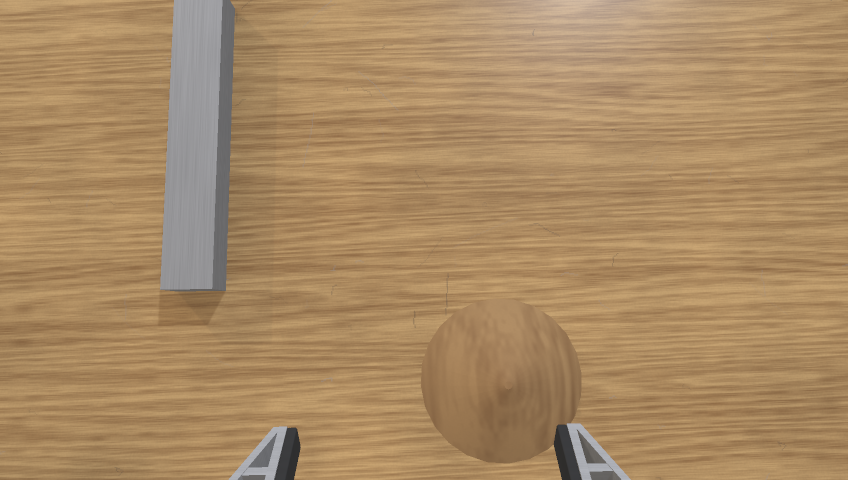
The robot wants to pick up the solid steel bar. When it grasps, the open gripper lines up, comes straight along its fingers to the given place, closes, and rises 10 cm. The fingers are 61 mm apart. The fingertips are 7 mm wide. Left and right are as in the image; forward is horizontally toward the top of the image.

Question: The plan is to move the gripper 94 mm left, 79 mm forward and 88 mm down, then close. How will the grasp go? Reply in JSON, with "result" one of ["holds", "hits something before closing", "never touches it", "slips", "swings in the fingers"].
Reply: {"result": "holds"}
